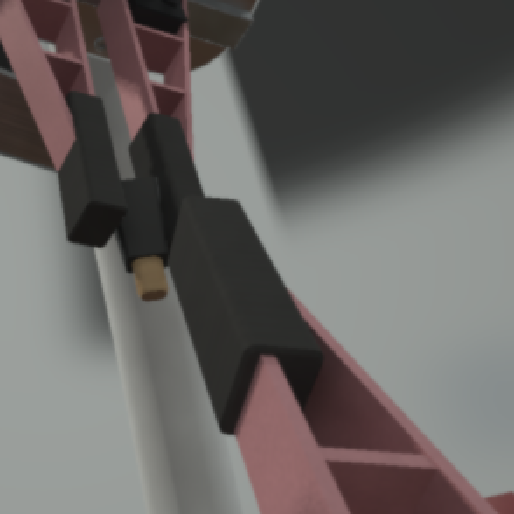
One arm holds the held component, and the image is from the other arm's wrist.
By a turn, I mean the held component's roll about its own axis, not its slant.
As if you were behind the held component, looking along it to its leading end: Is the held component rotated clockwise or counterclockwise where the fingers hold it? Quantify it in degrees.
27° clockwise
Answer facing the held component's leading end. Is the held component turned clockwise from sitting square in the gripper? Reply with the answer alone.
no
